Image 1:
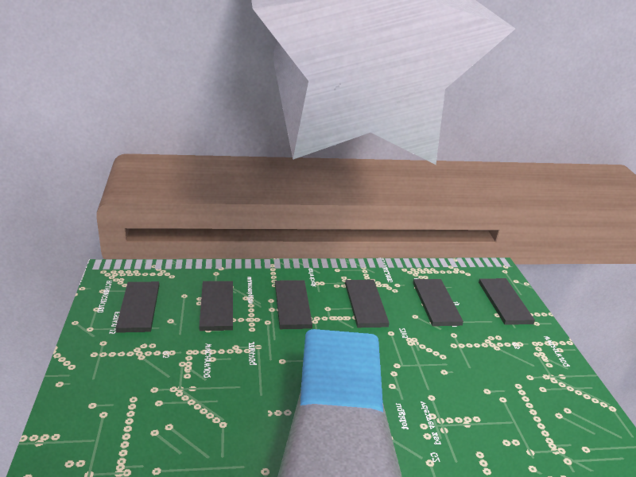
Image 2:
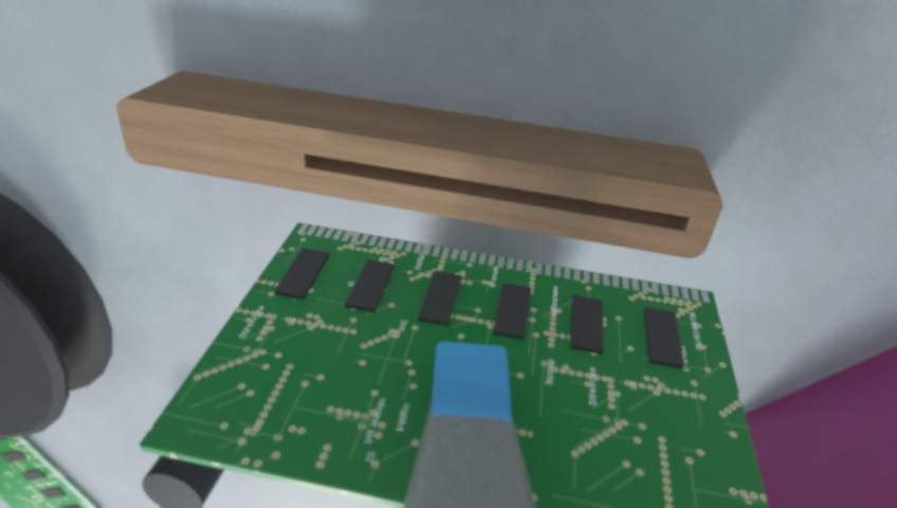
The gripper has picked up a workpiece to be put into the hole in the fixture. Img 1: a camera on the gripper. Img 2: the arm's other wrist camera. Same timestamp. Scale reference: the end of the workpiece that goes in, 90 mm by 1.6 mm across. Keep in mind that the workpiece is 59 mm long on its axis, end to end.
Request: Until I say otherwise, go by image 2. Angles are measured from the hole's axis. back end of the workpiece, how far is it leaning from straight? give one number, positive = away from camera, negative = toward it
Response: +4°

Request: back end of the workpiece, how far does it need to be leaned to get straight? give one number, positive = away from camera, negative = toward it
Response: -4°

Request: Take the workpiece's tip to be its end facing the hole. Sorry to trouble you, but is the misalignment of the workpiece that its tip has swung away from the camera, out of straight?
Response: No

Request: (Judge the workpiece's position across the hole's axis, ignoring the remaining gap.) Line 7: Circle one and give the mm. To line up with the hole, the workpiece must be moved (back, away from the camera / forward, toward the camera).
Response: Forward, toward the camera, 5 mm

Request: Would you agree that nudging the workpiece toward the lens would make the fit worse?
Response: No

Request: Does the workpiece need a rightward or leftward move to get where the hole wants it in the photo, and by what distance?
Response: Leftward, 6 mm

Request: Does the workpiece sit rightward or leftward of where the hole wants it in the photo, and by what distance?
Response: Rightward, 6 mm

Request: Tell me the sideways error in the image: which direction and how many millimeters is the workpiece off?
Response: Right, 6 mm
